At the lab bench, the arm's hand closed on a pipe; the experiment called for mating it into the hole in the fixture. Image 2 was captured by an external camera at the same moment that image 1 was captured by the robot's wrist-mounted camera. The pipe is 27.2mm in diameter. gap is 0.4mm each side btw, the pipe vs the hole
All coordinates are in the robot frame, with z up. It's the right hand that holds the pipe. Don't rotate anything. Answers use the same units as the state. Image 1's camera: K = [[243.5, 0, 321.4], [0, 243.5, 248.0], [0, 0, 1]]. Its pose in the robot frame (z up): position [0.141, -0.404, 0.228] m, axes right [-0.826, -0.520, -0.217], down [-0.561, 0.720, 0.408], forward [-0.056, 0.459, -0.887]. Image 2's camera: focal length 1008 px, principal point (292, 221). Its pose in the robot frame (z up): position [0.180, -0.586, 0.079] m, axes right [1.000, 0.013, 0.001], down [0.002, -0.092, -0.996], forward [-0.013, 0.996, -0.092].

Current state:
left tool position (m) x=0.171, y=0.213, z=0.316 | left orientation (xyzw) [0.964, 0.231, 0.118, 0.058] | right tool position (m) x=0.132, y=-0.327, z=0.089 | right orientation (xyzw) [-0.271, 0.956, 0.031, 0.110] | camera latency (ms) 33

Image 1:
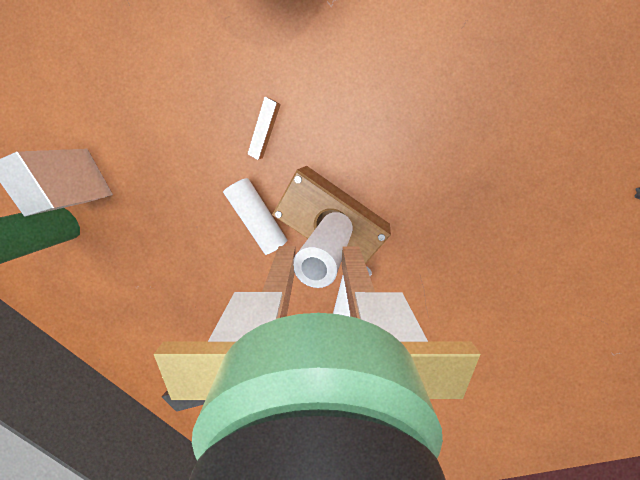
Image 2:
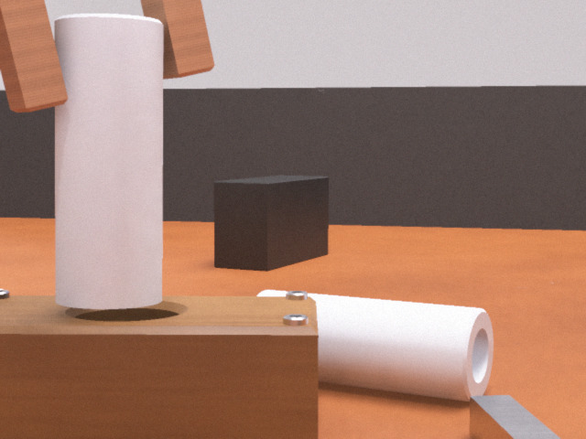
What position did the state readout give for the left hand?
x=0.171, y=0.213, z=0.316
